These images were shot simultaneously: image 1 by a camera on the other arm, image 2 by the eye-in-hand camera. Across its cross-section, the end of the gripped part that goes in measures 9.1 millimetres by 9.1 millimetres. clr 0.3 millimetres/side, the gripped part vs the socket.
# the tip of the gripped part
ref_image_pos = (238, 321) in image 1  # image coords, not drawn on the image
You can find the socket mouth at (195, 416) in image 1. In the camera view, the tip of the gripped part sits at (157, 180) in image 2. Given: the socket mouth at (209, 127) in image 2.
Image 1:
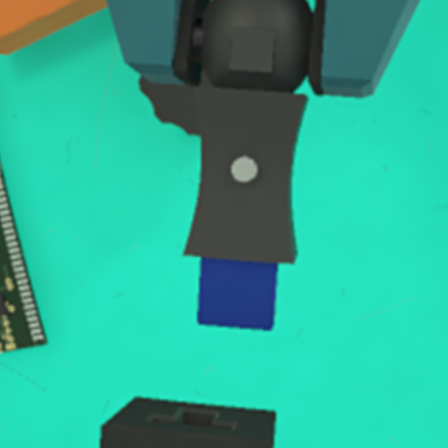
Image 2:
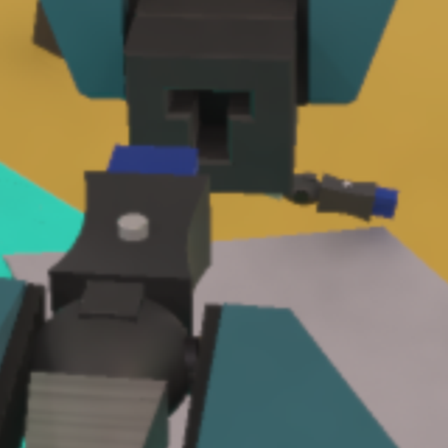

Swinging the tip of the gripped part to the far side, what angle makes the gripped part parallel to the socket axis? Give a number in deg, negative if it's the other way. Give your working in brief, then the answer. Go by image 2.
If it were straight, the gripped part would be seen about 35° from end-on
It's seen about 30° from end-on
Its rear end leans 35 - 30 = 5° to the near side, so its tip points to the far side
So: -5
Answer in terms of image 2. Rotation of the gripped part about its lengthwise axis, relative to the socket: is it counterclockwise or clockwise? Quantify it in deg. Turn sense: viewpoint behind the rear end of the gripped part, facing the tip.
clockwise, 1°
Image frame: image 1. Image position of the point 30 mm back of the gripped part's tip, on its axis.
(254, 77)
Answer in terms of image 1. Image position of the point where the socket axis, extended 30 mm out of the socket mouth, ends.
(213, 178)
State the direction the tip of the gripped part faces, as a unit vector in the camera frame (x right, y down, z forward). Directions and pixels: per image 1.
[-0.07, 1.00, 0.00]
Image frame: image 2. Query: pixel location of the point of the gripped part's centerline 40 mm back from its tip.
(102, 400)
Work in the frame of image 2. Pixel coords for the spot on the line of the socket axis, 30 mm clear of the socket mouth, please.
(182, 285)
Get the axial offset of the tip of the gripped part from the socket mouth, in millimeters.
12.7 mm
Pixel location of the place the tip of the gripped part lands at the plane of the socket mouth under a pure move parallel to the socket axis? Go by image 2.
(171, 120)
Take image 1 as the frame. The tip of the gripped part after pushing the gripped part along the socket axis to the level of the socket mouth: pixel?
(230, 421)
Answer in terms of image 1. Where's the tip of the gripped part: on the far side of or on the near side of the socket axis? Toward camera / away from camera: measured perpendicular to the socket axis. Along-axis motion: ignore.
near side
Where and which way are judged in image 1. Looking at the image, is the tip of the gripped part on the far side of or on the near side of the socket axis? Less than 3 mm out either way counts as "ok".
ok
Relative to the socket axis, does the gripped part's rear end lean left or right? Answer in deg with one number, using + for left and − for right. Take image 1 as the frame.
1
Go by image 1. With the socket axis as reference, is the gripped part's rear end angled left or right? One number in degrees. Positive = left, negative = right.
1
